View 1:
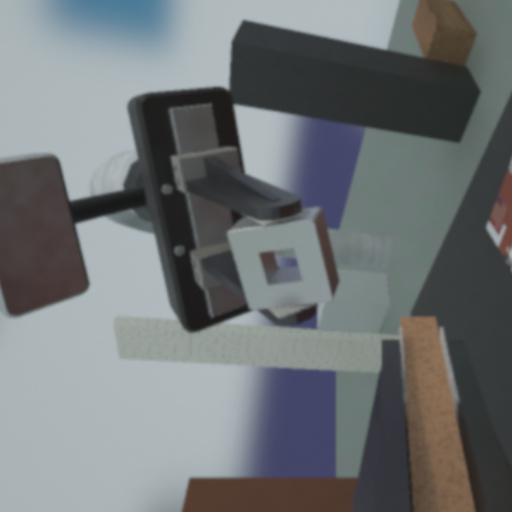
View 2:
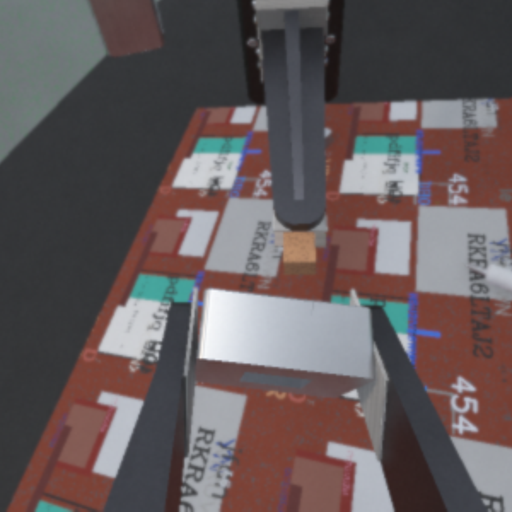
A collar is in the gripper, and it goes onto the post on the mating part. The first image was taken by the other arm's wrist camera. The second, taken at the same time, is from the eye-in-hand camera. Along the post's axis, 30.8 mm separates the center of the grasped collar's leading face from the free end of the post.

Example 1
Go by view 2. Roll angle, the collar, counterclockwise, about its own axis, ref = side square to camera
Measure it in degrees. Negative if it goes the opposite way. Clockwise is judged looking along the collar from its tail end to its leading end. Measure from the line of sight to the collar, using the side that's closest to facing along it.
-7.5
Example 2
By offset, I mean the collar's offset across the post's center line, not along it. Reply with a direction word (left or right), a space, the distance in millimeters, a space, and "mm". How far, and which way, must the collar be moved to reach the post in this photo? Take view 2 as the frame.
right 6.1 mm
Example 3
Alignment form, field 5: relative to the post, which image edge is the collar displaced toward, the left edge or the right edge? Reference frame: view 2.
Left edge
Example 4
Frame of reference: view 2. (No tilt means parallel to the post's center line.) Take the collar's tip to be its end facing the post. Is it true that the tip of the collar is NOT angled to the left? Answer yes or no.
yes
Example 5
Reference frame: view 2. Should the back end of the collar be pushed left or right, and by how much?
Right, 3.2°
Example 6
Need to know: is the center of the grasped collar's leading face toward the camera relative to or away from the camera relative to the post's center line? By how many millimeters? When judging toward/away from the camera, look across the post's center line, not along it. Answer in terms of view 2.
46.2 mm toward
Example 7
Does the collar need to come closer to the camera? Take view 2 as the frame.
No.
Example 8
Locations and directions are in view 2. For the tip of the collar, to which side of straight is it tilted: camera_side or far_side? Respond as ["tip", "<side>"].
["tip", "camera_side"]
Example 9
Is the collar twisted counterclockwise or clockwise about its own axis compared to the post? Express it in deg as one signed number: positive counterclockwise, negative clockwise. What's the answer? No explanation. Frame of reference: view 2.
-10.2
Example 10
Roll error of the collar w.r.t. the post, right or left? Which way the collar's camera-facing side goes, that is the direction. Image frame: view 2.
Right
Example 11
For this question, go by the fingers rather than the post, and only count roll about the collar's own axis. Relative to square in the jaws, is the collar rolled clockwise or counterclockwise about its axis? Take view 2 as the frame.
Clockwise
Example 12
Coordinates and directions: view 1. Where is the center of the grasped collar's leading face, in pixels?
[280, 266]
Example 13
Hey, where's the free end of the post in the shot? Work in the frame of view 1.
[417, 331]
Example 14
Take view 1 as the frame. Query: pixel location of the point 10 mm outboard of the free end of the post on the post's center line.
[415, 313]
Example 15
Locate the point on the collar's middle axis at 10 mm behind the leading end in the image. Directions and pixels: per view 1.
[289, 254]
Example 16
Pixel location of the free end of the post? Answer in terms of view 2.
[299, 268]
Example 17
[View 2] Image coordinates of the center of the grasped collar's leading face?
[277, 317]
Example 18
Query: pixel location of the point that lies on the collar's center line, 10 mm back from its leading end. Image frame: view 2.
[274, 368]
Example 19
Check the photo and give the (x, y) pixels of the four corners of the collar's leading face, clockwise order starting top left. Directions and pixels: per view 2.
[204, 287], [373, 307], [334, 340], [200, 324]
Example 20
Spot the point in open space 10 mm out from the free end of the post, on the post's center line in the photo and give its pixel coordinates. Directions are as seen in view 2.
[301, 300]
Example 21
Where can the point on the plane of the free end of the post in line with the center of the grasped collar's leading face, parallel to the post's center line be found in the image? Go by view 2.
[275, 191]
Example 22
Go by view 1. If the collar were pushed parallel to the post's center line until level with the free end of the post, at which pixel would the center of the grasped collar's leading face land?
[256, 313]
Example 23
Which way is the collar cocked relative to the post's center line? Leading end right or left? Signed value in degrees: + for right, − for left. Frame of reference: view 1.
-4.7
